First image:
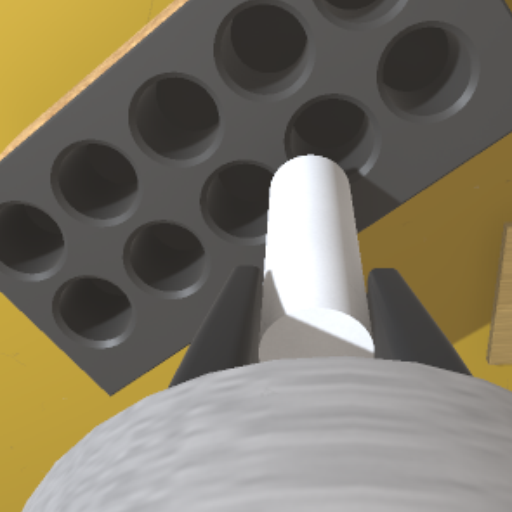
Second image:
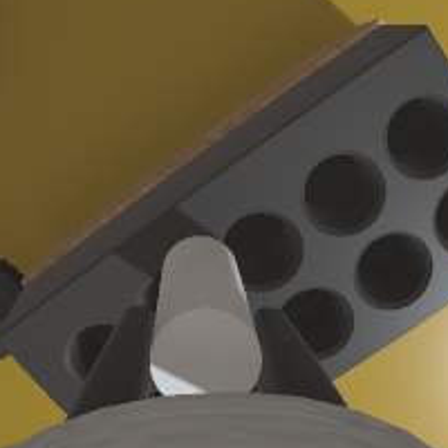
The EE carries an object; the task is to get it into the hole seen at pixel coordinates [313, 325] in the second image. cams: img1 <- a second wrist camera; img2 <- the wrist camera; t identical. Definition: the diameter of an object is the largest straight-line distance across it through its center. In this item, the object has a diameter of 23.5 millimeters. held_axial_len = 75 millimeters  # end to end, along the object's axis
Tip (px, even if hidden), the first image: (309, 190)
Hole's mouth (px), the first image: (176, 121)
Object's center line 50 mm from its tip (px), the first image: (313, 285)
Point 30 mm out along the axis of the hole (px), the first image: (157, 152)
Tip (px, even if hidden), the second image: (199, 271)
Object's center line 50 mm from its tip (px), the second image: (203, 323)
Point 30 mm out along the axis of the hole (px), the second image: (330, 368)
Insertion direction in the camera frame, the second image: [0.04, -0.38, 0.92]
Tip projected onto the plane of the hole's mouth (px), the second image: (199, 268)
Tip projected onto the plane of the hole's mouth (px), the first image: (309, 186)
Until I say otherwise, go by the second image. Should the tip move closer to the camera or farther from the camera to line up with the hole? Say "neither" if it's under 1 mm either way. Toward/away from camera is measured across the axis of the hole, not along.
Farther
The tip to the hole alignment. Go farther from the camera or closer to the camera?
Farther
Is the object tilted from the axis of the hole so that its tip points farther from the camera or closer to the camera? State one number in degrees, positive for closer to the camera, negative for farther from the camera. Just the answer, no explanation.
-6
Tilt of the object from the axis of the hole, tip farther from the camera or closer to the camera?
Farther
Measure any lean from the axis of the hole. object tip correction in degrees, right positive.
2
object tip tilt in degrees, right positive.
-2
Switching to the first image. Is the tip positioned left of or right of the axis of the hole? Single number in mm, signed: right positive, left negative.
42
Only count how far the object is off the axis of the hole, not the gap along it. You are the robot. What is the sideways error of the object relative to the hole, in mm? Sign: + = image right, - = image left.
+42 mm
